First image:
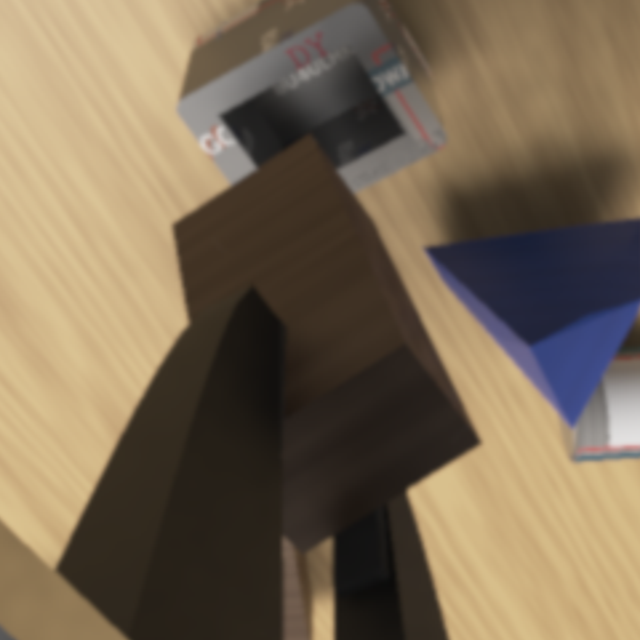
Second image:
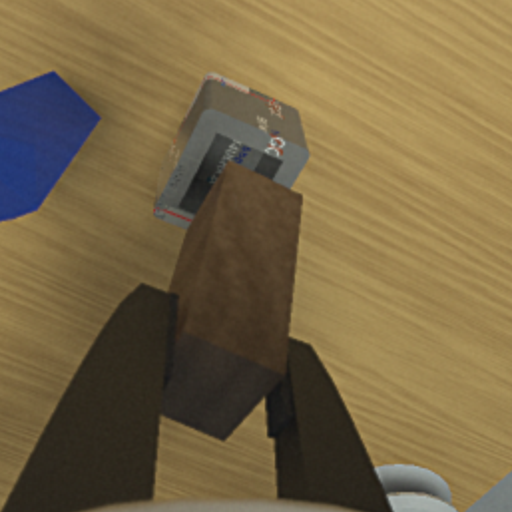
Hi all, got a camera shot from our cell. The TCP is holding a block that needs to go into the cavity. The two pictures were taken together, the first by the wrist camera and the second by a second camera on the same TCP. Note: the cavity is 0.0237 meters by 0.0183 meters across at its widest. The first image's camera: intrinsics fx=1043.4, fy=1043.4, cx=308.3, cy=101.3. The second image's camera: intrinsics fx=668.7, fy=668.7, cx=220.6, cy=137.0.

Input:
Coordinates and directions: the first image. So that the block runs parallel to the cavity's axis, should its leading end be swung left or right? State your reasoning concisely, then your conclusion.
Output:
Leading end at [274, 221]
30 mm back along its center line: [320, 360]
If it were straight, that would be at [266, 367]
The difference has a component of 53.9 px right
At about 8.73 px/mm, that's 53.9 / 8.73 = 6.2 mm
Its back end leans asin(6.2 / 30) = 12° that way, so its leading end points left
So: right
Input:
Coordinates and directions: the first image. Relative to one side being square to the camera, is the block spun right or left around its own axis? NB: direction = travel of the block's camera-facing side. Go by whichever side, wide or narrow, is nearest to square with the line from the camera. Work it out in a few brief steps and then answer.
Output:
Across its leading end, its midline runs from [206, 265] to [342, 177]
Square to the camera, that would run from [196, 248] to [351, 195]
So it's rolled about 17° left
So: left
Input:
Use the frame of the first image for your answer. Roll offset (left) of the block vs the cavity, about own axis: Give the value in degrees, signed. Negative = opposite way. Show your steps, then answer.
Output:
Across its leading end, its midline runs from [206, 265] to [342, 177]
Matched to the cavity, that would run from [206, 265] to [342, 177]
So it's rolled about 0°
So: 0
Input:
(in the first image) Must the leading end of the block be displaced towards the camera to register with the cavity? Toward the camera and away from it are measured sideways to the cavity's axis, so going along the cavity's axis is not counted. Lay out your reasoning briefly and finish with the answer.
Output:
The first image: leading end at [274, 221], cavity at [312, 124]
The second image: leading end at [242, 213], cavity at [229, 184]
Let g be the gap along the axis, d the offset away from the first image's camera, and s the offset to the right in the first image
s ≈ -5.4 mm
In the first image it looks 13.6 mm out along the axis: 0.47 g + 0.88 d + 0.03 s = 13.6
In the second image it looks 6.2 mm out along the axis: 0.52 g - 0.74 d + 0.43 s = 6.2
Solving: g = 22.0 mm, d = 3.9 mm
So: yes
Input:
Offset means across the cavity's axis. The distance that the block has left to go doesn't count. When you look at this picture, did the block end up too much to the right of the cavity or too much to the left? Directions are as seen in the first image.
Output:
left
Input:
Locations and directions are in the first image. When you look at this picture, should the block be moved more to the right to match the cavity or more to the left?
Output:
right
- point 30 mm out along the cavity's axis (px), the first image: [313, 232]
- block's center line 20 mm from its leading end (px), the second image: [228, 279]
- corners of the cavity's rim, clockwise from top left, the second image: [216, 132], [283, 160], [241, 232], [177, 207]
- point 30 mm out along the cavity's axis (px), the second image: [231, 257]
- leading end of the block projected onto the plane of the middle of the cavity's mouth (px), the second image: [240, 163]
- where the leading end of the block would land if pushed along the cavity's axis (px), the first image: [278, 144]
